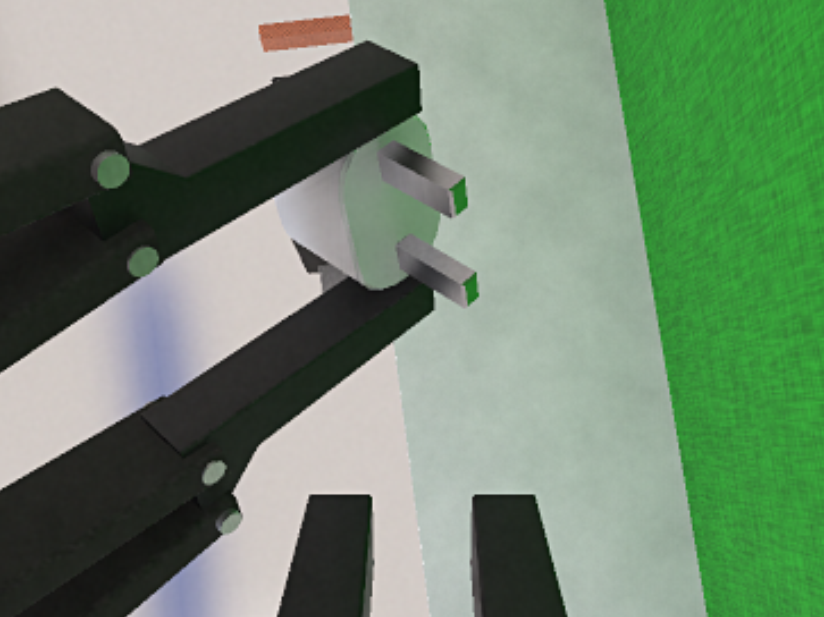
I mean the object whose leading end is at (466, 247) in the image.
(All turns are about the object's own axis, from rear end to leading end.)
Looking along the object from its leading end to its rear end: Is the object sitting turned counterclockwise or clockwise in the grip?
counterclockwise
